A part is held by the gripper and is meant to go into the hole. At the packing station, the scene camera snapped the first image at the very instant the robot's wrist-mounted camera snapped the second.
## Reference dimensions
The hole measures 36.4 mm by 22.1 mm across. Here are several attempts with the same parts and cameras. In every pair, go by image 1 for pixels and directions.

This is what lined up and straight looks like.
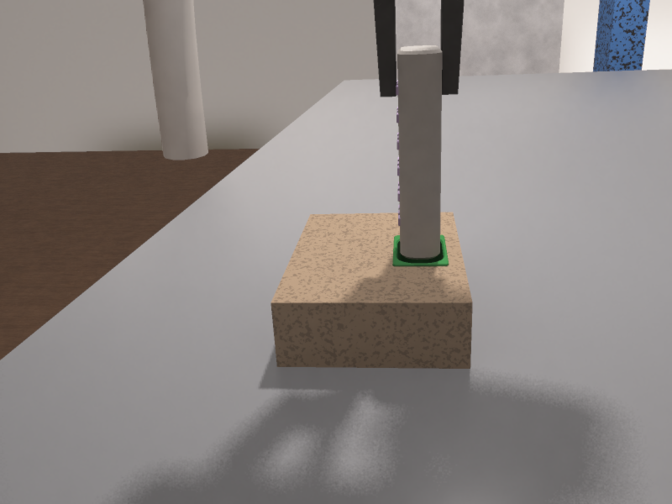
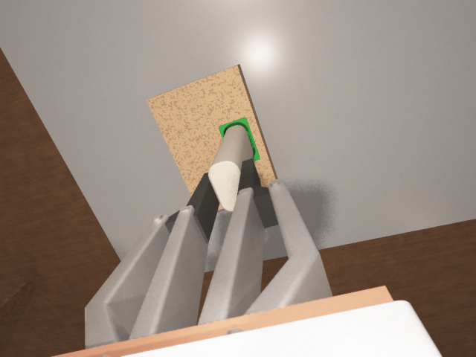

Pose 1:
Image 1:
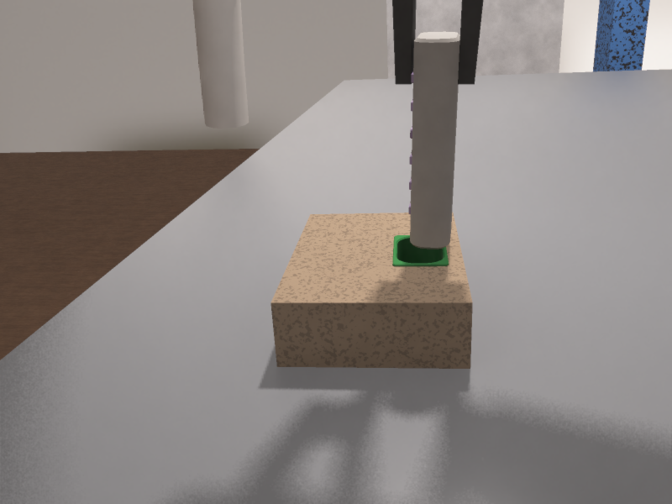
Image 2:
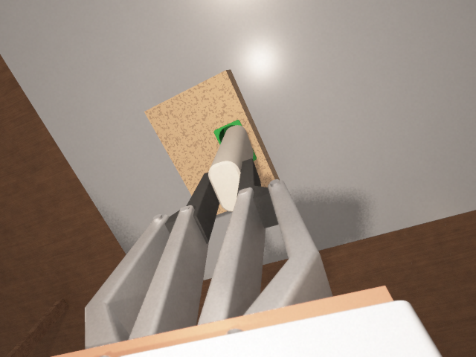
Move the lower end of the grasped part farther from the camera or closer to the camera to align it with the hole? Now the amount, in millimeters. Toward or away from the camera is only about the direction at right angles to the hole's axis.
closer, 1.4 mm

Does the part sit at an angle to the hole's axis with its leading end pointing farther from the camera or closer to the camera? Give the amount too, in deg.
farther, 2 deg

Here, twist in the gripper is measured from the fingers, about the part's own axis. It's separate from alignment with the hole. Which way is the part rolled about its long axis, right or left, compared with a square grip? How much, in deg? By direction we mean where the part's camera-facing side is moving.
0 deg

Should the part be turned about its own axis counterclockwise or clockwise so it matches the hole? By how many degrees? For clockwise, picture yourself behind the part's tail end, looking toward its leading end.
counterclockwise, 5 deg

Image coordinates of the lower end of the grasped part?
x=431, y=236

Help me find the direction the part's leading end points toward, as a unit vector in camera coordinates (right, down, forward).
[0.03, 0.91, 0.41]

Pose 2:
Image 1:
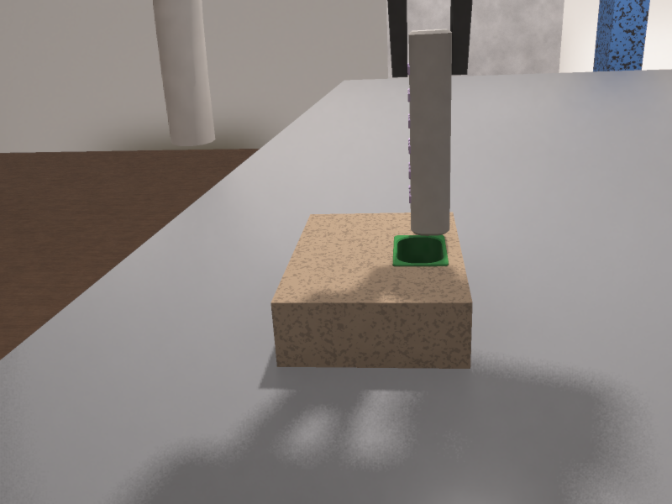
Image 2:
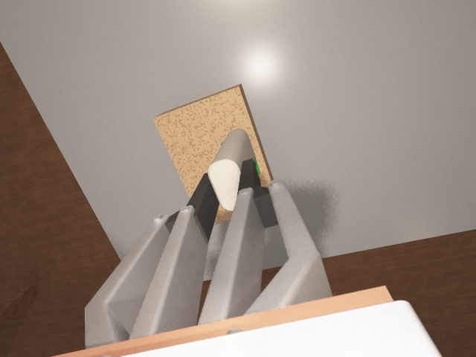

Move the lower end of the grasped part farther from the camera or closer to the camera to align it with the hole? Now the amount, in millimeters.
closer, 13.0 mm

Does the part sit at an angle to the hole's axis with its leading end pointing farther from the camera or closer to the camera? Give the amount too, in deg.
closer, 2 deg

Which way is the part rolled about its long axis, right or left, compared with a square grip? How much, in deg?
0 deg

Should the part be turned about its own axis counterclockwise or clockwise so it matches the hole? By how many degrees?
0 deg

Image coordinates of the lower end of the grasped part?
x=429, y=226

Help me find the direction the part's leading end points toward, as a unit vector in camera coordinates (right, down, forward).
[0.05, 0.94, 0.34]
